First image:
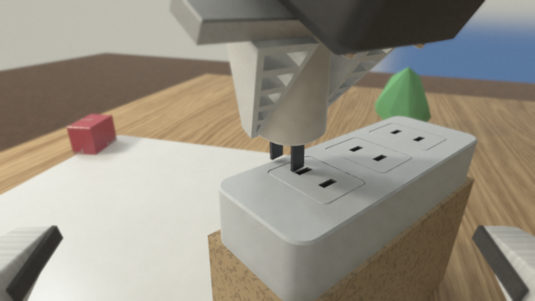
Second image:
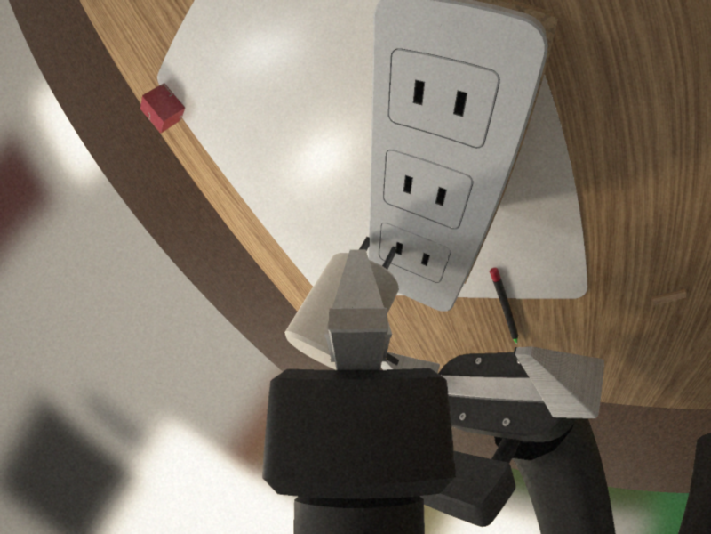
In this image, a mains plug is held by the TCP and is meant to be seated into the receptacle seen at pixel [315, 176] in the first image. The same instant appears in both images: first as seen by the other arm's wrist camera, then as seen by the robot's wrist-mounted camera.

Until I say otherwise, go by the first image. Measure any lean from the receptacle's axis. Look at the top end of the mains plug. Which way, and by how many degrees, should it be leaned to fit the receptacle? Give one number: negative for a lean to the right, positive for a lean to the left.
-2°
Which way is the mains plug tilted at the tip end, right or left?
Right
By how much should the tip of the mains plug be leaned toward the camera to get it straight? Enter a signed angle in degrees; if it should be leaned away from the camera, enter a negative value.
6°
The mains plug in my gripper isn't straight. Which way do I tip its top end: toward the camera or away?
Away from the camera.
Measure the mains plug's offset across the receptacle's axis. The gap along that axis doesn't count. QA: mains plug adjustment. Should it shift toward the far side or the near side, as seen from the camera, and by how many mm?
Near side, 9 mm
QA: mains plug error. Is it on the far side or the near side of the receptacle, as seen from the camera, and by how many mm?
Far side, 9 mm
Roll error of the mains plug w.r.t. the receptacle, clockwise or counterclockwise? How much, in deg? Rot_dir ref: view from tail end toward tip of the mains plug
0°
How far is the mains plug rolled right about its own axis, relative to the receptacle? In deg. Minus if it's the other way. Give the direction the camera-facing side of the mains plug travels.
0
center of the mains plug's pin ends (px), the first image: (286, 163)
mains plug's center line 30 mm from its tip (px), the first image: (286, 95)
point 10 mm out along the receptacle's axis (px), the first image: (317, 154)
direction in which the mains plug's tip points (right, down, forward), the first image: [0.03, 0.87, 0.50]
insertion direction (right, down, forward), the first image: [-0.01, 0.91, 0.41]
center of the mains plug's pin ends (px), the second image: (381, 245)
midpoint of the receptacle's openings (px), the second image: (412, 254)
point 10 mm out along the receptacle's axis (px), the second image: (402, 270)
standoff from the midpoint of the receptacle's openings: 1 mm
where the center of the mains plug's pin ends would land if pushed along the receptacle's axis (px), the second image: (381, 244)
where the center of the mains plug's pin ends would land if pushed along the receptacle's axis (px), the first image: (286, 164)
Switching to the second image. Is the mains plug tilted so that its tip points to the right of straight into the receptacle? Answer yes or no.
no
